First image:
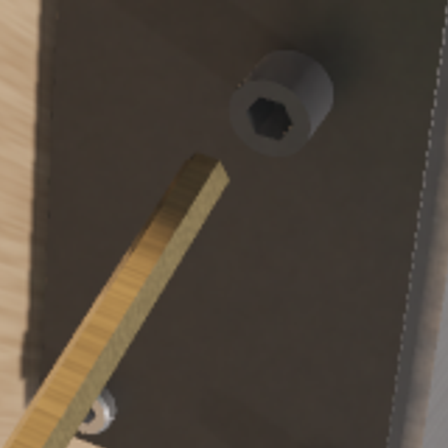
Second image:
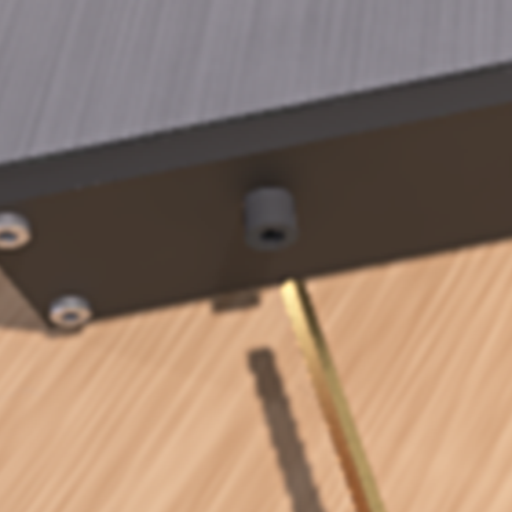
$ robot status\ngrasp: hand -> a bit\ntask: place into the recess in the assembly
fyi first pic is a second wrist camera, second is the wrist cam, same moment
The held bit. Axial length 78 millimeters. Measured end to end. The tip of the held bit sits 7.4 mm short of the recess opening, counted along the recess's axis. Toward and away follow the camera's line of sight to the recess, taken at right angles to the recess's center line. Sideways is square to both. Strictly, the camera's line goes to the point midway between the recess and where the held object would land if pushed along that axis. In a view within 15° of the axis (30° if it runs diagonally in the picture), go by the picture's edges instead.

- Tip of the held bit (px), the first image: [207, 169]
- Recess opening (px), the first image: [269, 118]
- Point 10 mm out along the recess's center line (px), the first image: [226, 174]
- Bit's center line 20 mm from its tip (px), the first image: [107, 330]
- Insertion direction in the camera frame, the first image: [0.50, -0.37, 0.78]
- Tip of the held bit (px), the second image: [293, 287]
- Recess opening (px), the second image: [271, 236]
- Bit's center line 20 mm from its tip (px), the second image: [335, 410]
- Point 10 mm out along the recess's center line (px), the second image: [278, 297]
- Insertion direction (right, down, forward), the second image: [-0.15, -0.81, 0.57]
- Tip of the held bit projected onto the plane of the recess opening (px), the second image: [288, 243]
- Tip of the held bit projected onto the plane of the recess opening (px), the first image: [239, 128]
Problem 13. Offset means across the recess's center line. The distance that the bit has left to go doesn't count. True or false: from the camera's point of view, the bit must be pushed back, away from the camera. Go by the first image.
False
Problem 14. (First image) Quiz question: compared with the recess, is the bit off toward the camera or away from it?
Away from it
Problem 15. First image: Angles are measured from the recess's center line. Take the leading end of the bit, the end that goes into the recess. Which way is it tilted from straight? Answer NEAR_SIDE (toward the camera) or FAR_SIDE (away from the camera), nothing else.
NEAR_SIDE
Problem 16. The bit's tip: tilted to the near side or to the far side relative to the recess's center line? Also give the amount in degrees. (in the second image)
1° to the far side
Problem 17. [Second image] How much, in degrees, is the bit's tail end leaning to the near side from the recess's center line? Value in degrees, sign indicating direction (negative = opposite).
+1
